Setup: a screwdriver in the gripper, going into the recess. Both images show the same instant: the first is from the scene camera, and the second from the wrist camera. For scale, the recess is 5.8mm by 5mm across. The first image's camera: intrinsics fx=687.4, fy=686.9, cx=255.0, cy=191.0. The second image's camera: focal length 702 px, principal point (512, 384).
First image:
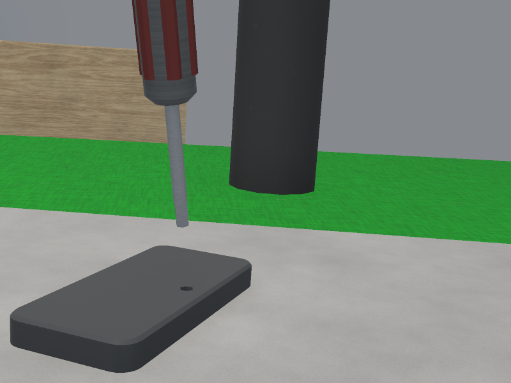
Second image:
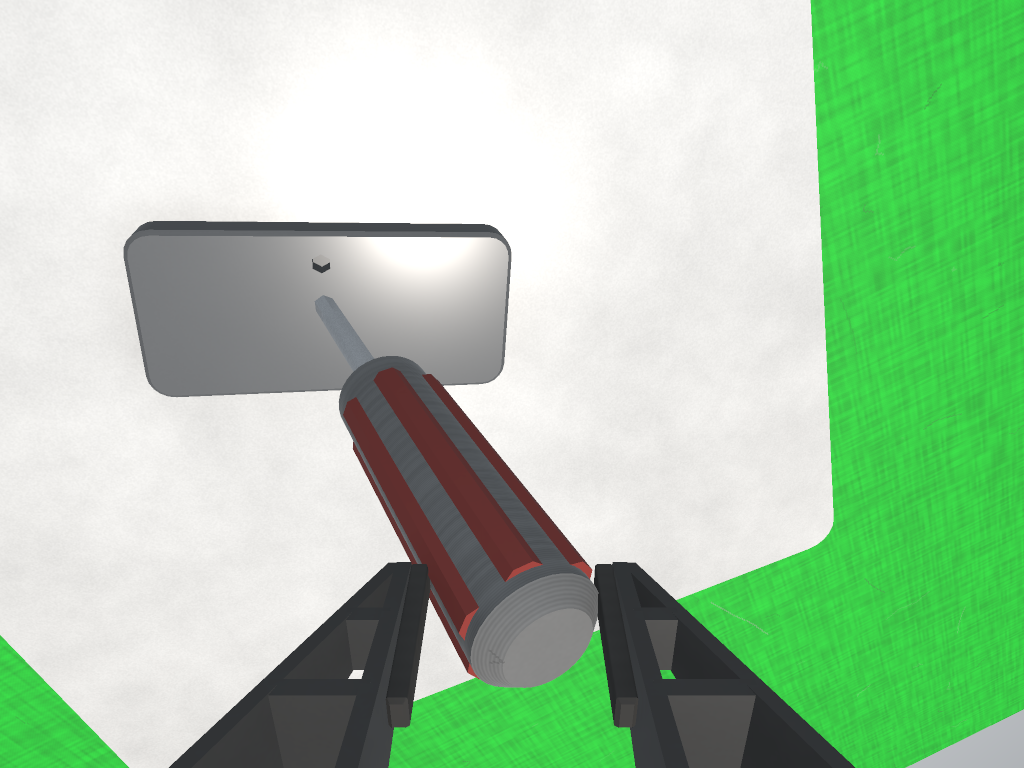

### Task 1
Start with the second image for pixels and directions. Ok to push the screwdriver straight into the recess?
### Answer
Not yet. Swing the screwdriver's rear end 13.6 degrees left, pivoting on its tip. Roll it 3.7 degrees clockwise, as seen from its rear end. Shift the screwdriver 1.1 mm left and 2.6 mm toward the camera. Then guide it straight in.
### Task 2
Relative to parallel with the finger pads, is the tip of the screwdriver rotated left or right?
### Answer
Left
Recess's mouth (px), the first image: (186, 288)
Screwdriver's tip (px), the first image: (182, 225)
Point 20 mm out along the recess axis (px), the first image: (189, 240)
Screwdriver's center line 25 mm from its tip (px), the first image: (177, 165)
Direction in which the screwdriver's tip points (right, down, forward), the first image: [0.04, 0.92, 0.39]
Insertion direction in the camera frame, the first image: [-0.06, 0.98, 0.19]
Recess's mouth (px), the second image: (321, 263)
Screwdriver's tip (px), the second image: (323, 304)
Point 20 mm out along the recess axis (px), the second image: (320, 286)
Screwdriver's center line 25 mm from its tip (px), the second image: (348, 342)
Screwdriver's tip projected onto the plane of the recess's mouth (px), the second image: (324, 272)
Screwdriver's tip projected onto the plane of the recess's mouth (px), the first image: (179, 288)
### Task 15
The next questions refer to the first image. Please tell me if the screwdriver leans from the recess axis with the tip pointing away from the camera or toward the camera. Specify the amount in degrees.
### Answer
11.7 degrees away
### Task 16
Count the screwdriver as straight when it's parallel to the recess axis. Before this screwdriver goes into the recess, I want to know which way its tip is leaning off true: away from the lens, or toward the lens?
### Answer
Away from the lens
